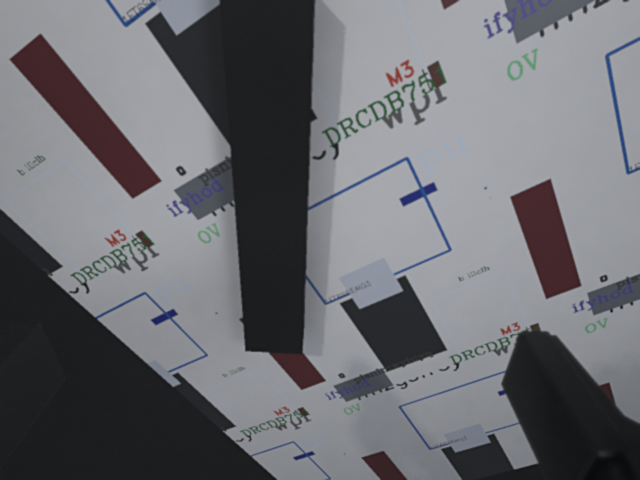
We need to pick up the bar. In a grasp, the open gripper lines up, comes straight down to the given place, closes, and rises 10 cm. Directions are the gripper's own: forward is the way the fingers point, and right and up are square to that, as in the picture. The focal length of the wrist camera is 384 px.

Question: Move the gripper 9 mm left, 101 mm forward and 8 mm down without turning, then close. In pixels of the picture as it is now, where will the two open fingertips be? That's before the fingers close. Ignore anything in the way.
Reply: (173, 201) and (396, 203)

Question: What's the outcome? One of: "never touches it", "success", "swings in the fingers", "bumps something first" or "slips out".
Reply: success

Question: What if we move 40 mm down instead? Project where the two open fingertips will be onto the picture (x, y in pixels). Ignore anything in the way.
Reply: (104, 451) and (473, 458)

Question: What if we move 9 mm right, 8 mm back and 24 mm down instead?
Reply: (105, 446) and (536, 454)

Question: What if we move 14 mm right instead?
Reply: (115, 352) and (570, 359)

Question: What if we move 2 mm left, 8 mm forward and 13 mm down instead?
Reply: (84, 364) and (477, 370)

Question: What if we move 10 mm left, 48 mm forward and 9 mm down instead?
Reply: (120, 265) and (418, 269)
